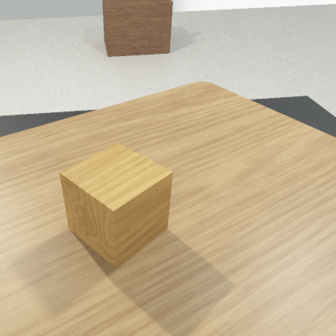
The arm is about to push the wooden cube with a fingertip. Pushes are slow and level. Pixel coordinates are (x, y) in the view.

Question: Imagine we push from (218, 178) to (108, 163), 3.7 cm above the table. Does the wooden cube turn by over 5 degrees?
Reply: Yes
